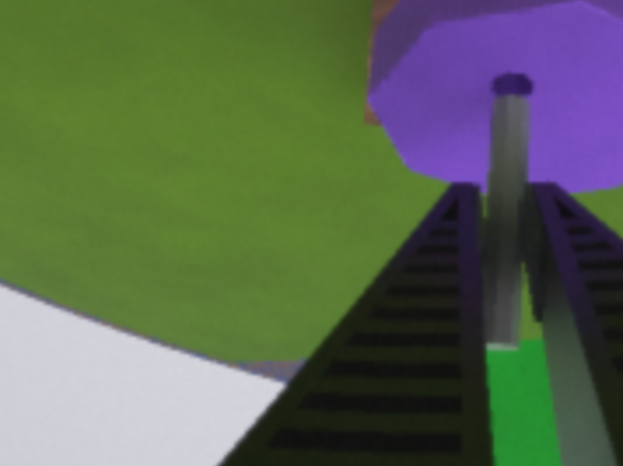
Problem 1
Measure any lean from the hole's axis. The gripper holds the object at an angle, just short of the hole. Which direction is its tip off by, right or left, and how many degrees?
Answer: Right, 3 degrees
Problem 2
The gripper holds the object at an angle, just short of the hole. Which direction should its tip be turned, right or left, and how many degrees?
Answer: Left, 3 degrees
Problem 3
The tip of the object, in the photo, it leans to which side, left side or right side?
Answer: right
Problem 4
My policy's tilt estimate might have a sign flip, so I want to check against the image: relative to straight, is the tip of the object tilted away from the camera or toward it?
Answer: The tip is tilted toward the camera.
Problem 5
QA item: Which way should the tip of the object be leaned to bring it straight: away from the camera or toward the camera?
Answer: The tip should be leaned 10° away from the camera.
